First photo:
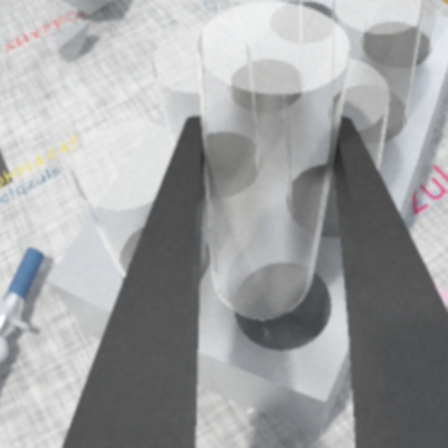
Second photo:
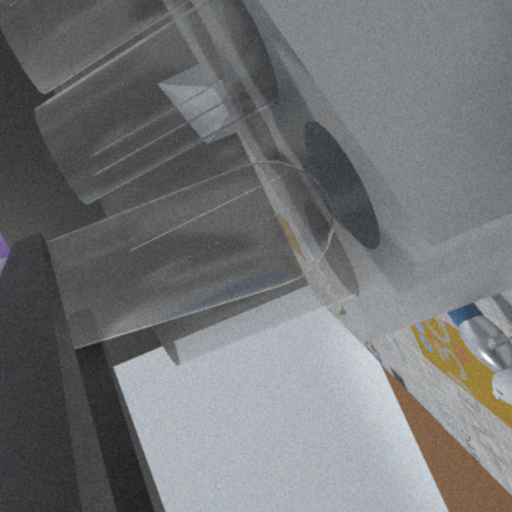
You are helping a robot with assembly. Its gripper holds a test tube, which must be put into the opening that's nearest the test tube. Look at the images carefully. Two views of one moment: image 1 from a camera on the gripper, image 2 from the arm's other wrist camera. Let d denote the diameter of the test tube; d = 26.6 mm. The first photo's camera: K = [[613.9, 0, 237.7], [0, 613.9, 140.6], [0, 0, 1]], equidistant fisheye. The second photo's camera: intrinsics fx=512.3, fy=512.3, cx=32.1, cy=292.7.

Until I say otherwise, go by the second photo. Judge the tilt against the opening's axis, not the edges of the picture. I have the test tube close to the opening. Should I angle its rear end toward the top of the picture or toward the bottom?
Bottom

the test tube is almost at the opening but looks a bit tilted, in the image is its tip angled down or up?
its tip is angled down.

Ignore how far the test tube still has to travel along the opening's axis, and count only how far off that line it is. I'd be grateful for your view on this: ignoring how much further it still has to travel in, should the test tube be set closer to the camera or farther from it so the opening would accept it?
closer

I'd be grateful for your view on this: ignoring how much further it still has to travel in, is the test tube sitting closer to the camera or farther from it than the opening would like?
farther

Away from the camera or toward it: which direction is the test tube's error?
Away from the camera.

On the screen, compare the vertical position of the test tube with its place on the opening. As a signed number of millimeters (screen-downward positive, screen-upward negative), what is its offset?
+2 mm

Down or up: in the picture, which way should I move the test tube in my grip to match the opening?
up
